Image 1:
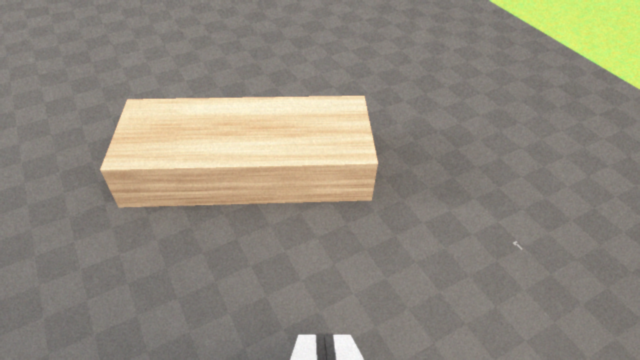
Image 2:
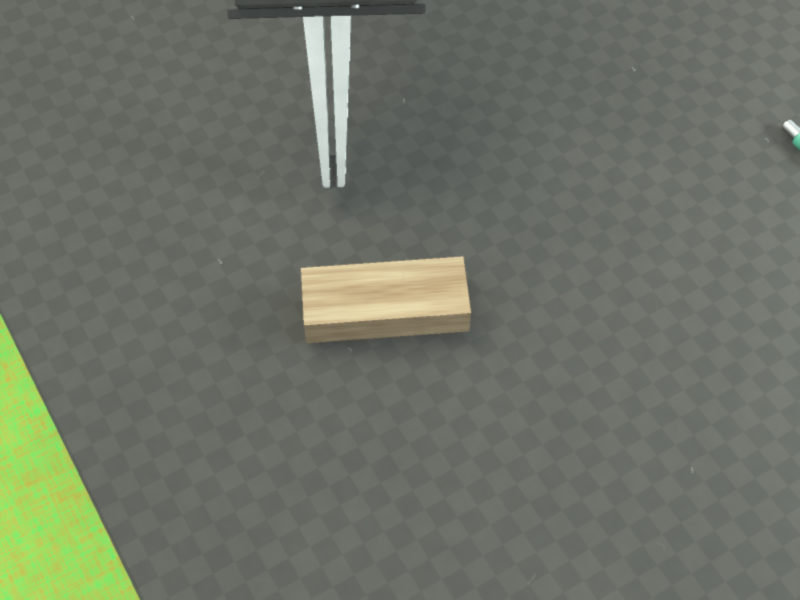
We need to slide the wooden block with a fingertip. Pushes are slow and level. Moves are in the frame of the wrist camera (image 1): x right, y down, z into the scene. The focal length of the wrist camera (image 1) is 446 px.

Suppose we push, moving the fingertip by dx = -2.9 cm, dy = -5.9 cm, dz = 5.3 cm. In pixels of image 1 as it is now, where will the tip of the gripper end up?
(247, 146)

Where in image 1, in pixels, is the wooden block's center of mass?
(247, 148)

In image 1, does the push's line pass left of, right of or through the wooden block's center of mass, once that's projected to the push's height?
Through it

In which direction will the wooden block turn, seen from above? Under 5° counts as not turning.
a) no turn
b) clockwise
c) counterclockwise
a

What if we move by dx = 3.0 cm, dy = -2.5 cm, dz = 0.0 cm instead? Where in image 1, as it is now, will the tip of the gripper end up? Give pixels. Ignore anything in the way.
(435, 257)

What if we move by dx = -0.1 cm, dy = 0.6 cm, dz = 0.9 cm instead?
(319, 358)
